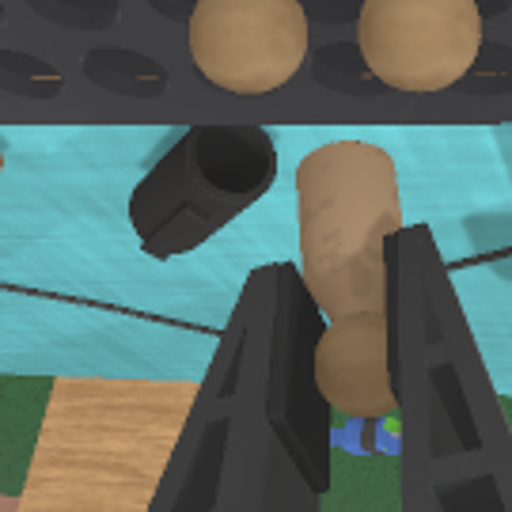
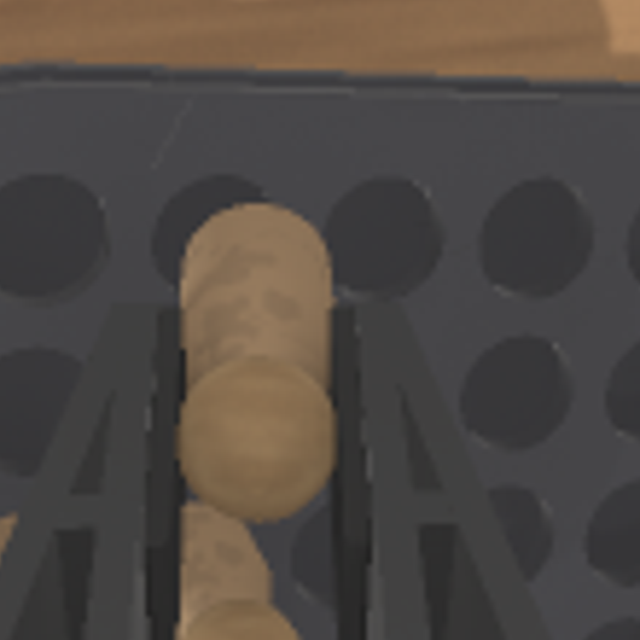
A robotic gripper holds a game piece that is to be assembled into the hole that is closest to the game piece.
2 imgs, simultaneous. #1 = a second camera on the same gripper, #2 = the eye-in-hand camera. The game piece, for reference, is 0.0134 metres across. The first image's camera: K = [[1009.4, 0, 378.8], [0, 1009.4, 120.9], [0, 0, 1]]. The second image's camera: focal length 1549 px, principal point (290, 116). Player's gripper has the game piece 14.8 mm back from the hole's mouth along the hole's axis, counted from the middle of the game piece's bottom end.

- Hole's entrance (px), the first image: (354, 70)
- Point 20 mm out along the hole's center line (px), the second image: (274, 308)
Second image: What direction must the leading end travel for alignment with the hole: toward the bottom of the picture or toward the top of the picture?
Down
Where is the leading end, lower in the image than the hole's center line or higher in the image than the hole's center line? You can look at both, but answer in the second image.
Higher
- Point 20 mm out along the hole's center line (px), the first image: (333, 197)
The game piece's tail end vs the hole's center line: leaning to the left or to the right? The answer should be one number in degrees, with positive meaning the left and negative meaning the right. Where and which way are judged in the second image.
16
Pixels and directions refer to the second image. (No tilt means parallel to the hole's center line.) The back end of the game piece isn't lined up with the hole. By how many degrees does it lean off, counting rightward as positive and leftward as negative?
-16°
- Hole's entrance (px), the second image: (218, 240)
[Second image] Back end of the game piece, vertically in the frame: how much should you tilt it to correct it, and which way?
6°, up
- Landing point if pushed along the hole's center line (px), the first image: (360, 78)
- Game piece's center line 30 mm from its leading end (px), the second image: (257, 447)
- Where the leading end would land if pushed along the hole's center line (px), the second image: (216, 222)
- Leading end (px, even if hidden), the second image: (256, 269)
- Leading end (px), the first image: (345, 170)
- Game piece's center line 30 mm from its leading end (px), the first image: (366, 373)
